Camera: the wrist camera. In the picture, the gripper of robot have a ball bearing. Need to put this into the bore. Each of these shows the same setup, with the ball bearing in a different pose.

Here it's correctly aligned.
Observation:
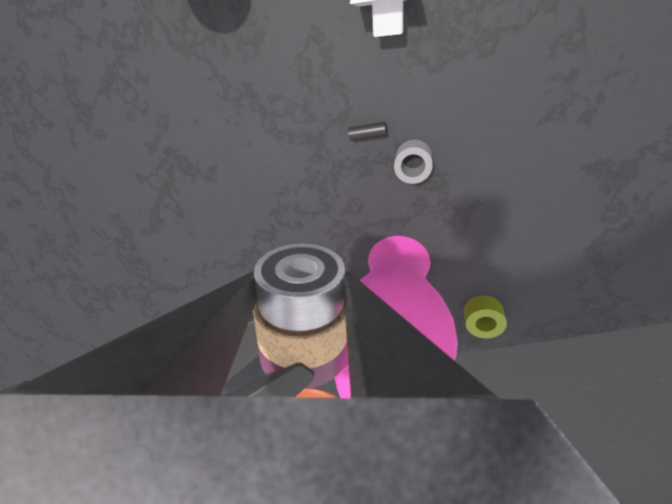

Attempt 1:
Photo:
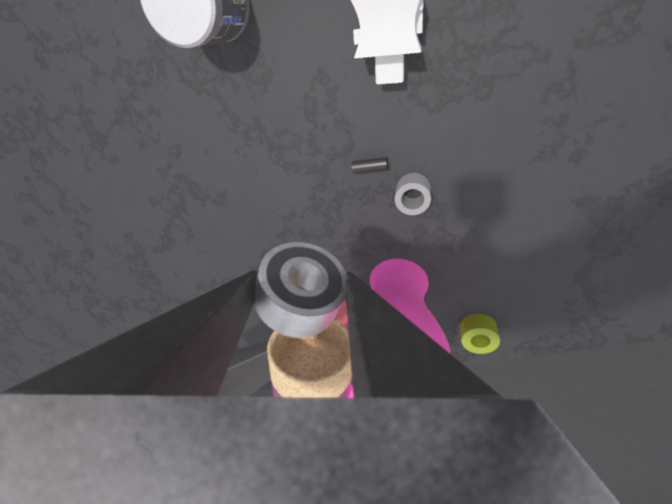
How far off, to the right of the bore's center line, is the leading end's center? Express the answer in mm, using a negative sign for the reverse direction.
-6.5
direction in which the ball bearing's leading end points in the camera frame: [-0.27, 0.65, 0.71]

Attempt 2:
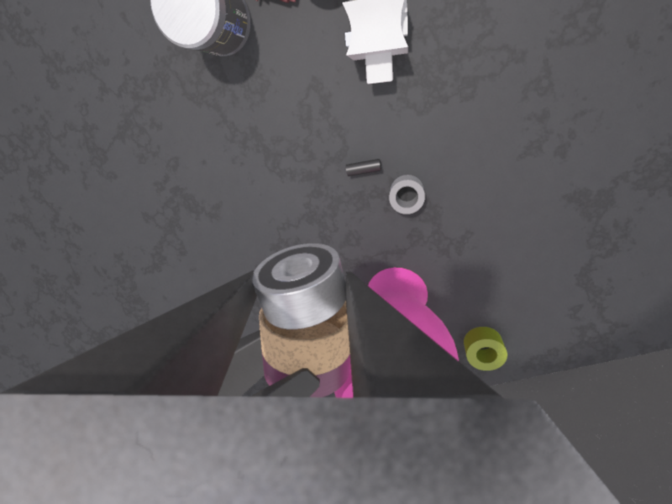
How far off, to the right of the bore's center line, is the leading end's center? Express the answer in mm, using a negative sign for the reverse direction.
-0.2
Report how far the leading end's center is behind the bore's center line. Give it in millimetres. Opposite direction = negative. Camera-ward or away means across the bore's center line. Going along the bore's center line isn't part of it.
-3.9
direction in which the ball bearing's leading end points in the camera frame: [0.21, 0.85, 0.47]

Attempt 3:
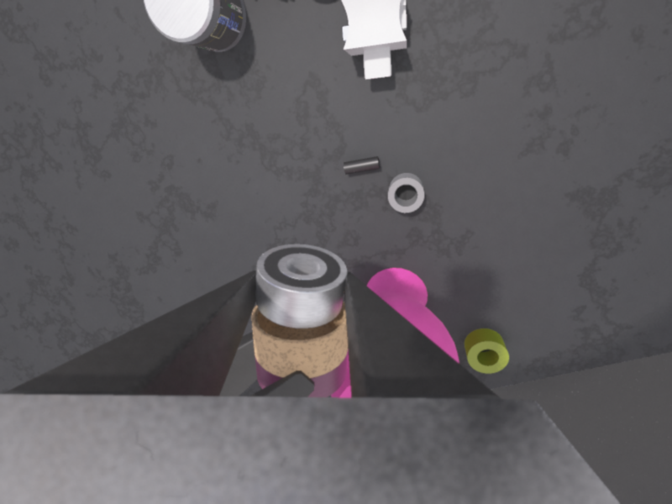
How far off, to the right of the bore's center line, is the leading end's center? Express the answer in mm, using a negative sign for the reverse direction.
-0.5
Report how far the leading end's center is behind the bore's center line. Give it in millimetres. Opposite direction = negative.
2.3
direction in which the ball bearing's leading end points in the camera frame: [-0.12, 0.87, 0.47]

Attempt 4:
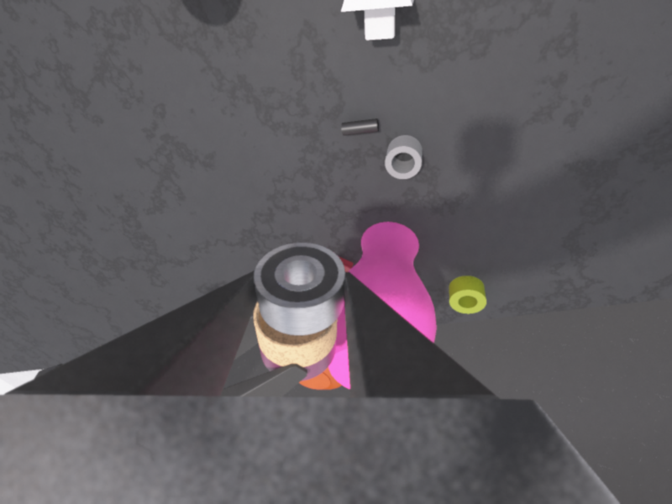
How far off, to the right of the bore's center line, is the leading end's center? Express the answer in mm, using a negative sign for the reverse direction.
3.6
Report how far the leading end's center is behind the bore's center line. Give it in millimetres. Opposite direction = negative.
-13.7
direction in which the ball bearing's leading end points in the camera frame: [-0.01, 0.75, 0.66]

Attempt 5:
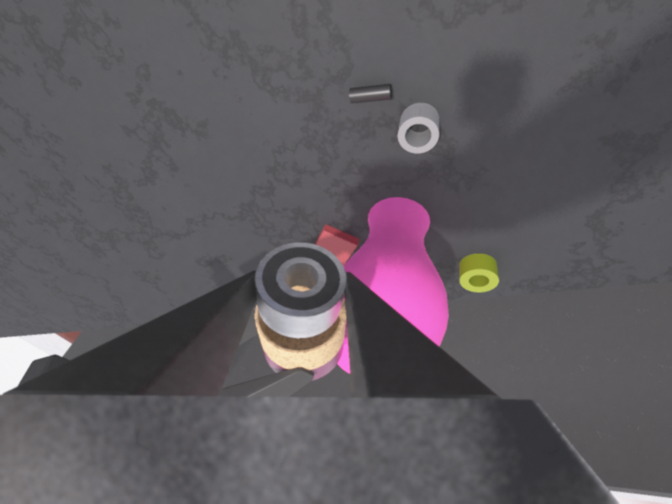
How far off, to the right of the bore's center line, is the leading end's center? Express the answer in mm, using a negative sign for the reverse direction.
0.0
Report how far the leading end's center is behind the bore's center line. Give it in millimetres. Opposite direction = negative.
0.1
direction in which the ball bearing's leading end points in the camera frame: [-0.11, 0.65, 0.75]

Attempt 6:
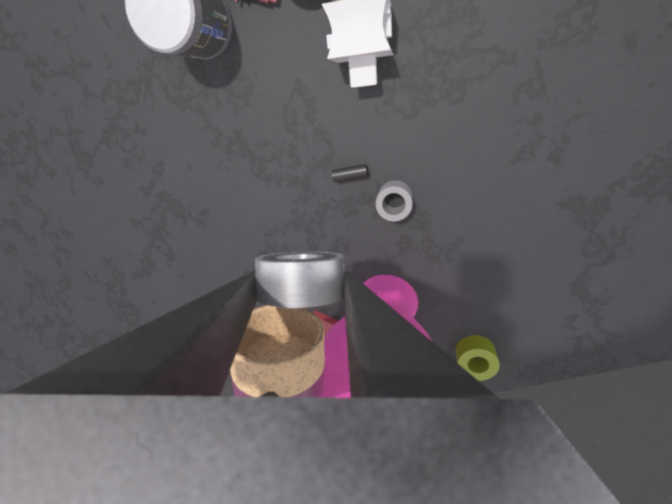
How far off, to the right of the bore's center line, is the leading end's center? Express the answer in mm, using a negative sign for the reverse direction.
13.3
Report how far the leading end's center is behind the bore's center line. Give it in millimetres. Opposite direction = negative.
2.1
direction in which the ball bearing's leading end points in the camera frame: [0.02, 1.00, 0.09]

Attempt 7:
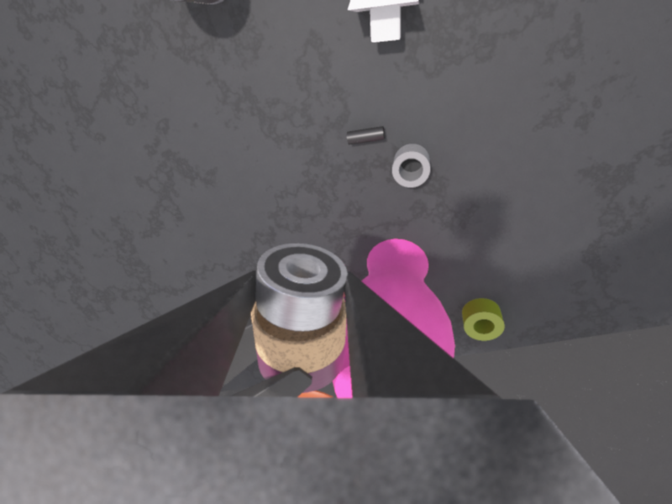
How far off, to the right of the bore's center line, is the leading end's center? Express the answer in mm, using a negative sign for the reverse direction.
-0.1
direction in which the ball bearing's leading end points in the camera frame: [-0.16, 0.83, 0.53]
